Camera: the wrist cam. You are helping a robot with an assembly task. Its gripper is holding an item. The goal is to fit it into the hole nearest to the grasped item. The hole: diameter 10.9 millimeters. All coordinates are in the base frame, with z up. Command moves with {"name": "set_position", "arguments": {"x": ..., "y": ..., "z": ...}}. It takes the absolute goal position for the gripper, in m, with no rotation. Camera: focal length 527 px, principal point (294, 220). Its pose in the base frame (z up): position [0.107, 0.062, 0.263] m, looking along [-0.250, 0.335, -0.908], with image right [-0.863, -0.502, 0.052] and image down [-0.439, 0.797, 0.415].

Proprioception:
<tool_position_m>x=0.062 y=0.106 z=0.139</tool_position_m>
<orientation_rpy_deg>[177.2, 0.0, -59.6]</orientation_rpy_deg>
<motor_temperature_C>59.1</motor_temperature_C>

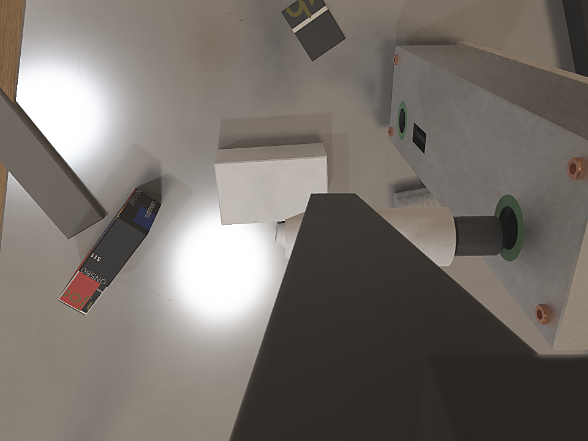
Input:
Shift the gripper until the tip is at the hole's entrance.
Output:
{"name": "set_position", "arguments": {"x": 0.064, "y": 0.103, "z": 0.142}}

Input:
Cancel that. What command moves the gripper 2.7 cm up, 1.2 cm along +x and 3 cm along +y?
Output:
{"name": "set_position", "arguments": {"x": 0.074, "y": 0.136, "z": 0.166}}
